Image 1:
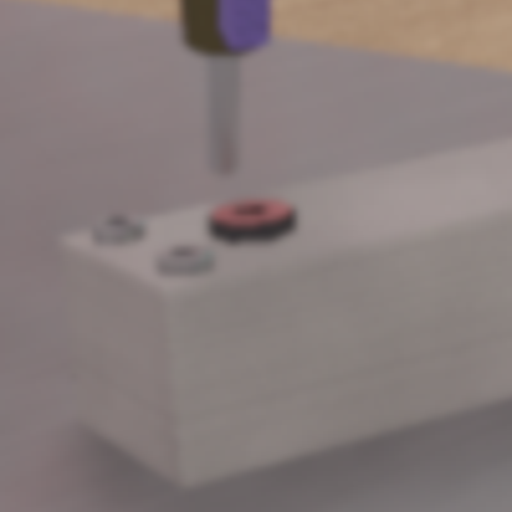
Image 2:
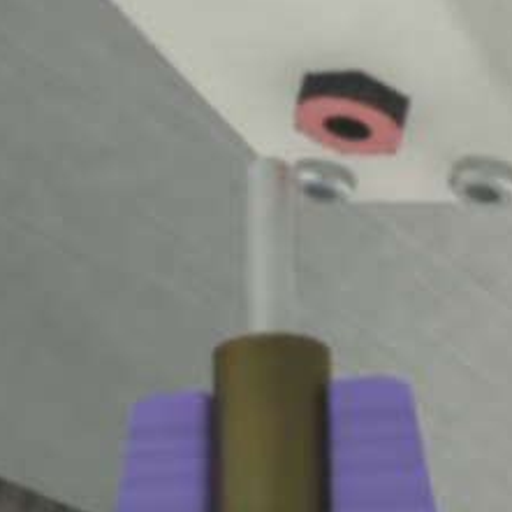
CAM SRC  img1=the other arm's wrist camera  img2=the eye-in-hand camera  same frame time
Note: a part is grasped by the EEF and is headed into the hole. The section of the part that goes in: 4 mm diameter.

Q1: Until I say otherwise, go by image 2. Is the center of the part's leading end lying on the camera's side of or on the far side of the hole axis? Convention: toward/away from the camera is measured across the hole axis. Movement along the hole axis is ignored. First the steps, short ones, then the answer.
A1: Image 2: tip at [268, 164], hole at [347, 127]
Image 1: tip at [224, 170], hole at [251, 211]
Let g be the gap along the axis, d the offset away from image 2's camera, and s the offset to the right in image 2
s ≈ -5.8 mm
In image 2 it looks 4.7 mm out along the axis: 0.89 g + 0.45 d + 0.01 s = 4.7
In image 1 it looks -2.8 mm across the axis (right is positive): -0.99 d - 0.11 s = -2.8
Solving: g = 3.6 mm, d = 3.5 mm
Answer: far side
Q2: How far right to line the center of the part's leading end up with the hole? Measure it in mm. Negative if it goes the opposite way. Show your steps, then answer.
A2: Tip at [268, 164], hole at [347, 127]
Gap along the axis ≈ 3.6 mm
Pushed straight in, it lands at [279, 127]
Its miss has a component of 65.6 px left
Scale that way ≈ 11.41 px/mm
Offset = 65.6 / 11.41 = 5.7 mm
Answer: 5.7
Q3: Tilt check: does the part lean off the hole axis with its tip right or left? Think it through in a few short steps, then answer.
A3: Tip at [268, 164]
30 mm back along its center line: [273, 493]
If it were straight, that would be at [175, 487]
The difference has a component of 96.3 px right
At about 12.15 px/mm, that's 96.3 / 12.15 = 7.9 mm
Its rear end leans asin(7.9 / 30) = 15° that way, so its tip points left
Answer: left
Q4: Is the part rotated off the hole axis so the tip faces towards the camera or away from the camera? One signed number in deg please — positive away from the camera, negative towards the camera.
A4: 6
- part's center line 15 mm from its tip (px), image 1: [223, 60]
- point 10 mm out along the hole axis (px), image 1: [244, 129]
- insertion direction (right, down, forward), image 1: [0.09, 0.97, 0.25]
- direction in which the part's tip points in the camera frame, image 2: [0.00, -0.95, 0.30]
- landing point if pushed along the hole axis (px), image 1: [226, 199]
